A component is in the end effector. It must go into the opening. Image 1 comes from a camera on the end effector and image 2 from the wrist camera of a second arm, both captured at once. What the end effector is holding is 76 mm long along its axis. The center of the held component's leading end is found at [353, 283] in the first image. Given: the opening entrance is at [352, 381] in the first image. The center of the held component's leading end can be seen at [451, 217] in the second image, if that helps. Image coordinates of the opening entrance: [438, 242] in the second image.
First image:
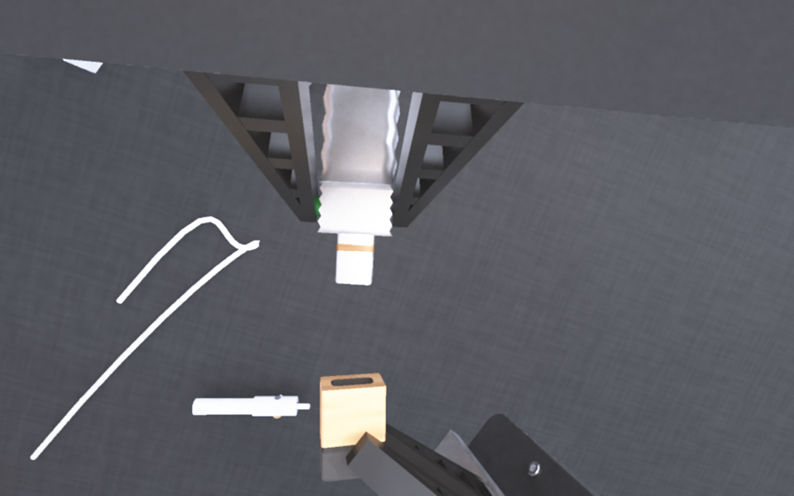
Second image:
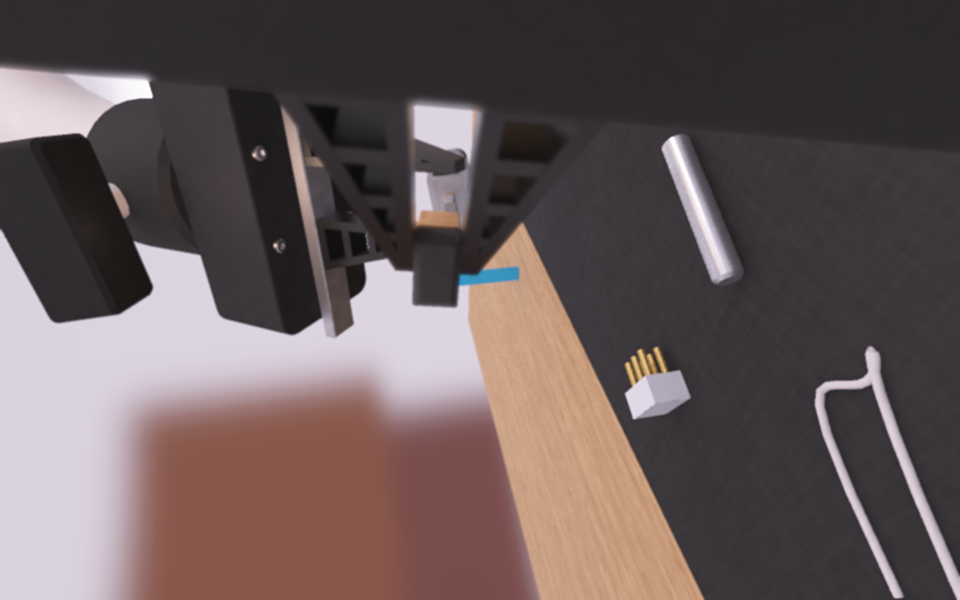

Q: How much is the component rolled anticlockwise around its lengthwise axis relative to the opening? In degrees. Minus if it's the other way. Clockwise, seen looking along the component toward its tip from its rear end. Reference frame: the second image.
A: -14
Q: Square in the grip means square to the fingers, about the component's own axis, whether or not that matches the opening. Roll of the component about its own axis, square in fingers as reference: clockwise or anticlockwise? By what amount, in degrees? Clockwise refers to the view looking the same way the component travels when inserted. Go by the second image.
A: 8° clockwise
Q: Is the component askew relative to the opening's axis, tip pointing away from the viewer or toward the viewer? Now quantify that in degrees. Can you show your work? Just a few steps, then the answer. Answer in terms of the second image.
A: Tip at [451, 217]
50 mm back along its center line: [450, 181]
If it were straight, that would be at [450, 186]
The difference has a component of 5.4 px toward the viewer
At about 2.53 px/mm, that's 5.4 / 2.53 = 2.1 mm
Its rear end leans asin(2.1 / 50) = 2° that way, so its tip points away from the viewer
Answer: 2° away
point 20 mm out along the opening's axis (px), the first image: [352, 306]
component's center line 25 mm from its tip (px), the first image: [358, 190]
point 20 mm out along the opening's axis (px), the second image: [439, 222]
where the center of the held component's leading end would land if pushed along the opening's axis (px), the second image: [452, 241]
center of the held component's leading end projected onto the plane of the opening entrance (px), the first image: [353, 376]
